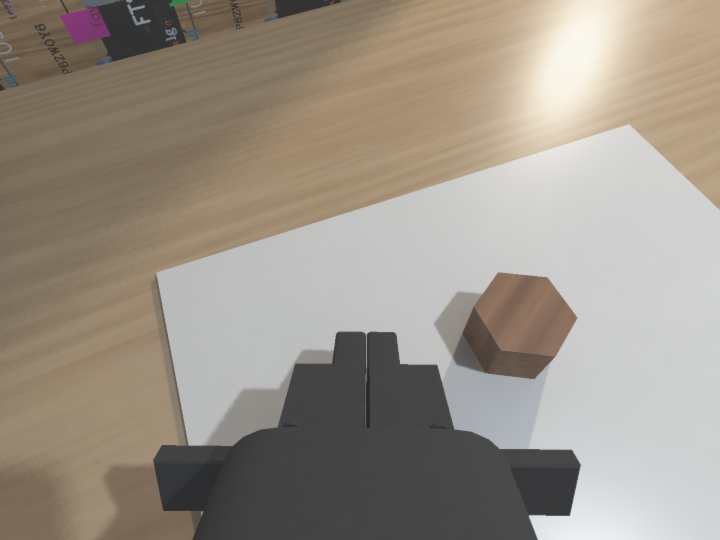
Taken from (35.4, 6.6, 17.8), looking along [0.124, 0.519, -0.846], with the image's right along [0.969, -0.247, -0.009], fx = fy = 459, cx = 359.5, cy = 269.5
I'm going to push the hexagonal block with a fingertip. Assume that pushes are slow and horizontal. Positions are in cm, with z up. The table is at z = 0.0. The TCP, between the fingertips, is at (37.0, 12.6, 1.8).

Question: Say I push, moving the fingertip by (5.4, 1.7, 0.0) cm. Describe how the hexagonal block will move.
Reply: It slides, and turns clockwise by about 25° (seen from above).
